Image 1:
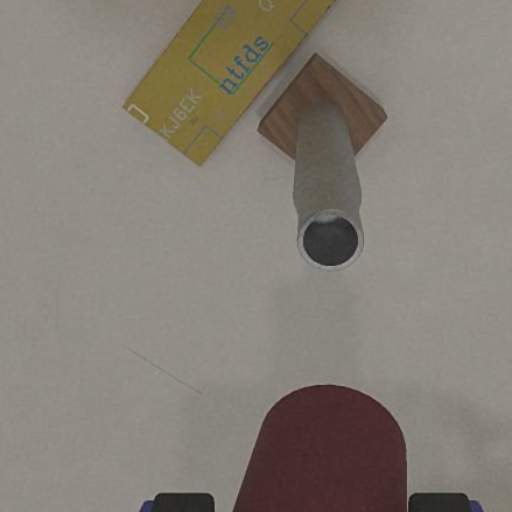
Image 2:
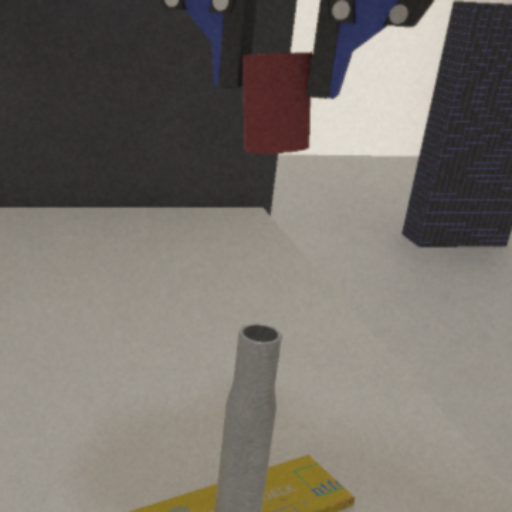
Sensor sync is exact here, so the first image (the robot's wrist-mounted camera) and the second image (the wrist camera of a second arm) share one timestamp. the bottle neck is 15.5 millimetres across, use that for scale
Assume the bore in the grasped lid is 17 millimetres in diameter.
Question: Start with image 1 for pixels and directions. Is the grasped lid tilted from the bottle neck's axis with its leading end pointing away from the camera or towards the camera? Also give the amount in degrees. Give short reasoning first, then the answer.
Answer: Leading end at (331, 448)
10 mm back along its center line: (323, 501)
If it were straight, that would be at (334, 505)
The difference has a component of 3.9 px towards the camera
At about 6.5 px/mm, that's 3.9 / 6.5 = 0.6 mm
Its rear end leans asin(0.6 / 10) = 3° that way, so its leading end points away from the camera
Final answer: 3 deg away

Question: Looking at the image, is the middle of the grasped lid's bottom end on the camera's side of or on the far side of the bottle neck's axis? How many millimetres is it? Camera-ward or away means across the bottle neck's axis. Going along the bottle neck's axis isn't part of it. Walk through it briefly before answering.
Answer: Image 1: leading end at (331, 448), bottle neck at (330, 241)
Image 2: leading end at (276, 149), bottle neck at (260, 333)
Let g be the gap along the axis, d the offset away from image 1's camera, and s the offset to the right in image 1
s ≈ -1.8 mm
In image 1 it looks 28.1 mm out along the axis: 0.39 g + 0.92 d + 0.01 s = 28.1
In image 2 it looks 57.1 mm out along the axis: 0.89 g - 0.45 d - 0.07 s = 57.1
Solving: g = 65.4 mm, d = 2.8 mm
Final answer: 2.8 mm to the far side

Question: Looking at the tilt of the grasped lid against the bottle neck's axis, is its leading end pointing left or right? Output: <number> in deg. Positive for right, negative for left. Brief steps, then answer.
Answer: Leading end at (331, 448)
10 mm back along its center line: (323, 501)
If it were straight, that would be at (334, 505)
The difference has a component of 10.7 px left
At about 8.23 px/mm, that's 10.7 / 8.23 = 1.3 mm
Its rear end leans asin(1.3 / 10) = 7° that way, so its leading end points right
Final answer: 7

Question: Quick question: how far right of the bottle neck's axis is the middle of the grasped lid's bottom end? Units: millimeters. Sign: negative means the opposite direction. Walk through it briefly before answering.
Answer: Leading end at (331, 448), bottle neck at (330, 241)
Gap along the axis ≈ 65.4 mm
Pushed straight on, it lands at (323, 252)
Its miss has a component of 7.8 px left
Scale that way ≈ 4.33 px/mm
Offset = 7.8 / 4.33 = 1.8 mm
Final answer: -1.8
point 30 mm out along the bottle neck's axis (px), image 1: (335, 304)
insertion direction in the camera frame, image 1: [0.00, -0.33, 0.94]
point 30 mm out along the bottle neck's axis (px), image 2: (270, 254)
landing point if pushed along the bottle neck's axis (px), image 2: (253, 335)

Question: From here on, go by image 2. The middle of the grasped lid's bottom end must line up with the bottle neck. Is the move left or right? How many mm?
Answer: 2.2 mm right

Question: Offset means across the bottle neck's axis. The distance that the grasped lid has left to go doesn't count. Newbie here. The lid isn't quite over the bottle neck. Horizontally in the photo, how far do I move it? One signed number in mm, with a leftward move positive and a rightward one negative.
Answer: -2.2 mm
